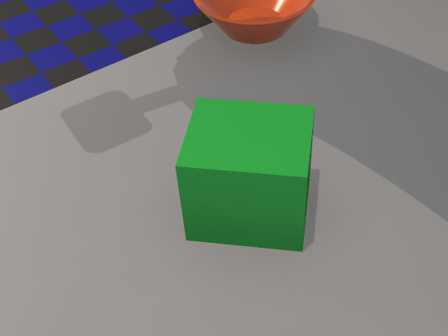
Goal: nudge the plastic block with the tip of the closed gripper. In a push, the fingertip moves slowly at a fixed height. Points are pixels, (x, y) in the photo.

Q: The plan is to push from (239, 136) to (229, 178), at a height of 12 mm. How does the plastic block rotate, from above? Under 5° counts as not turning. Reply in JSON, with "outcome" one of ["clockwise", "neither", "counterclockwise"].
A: {"outcome": "counterclockwise"}
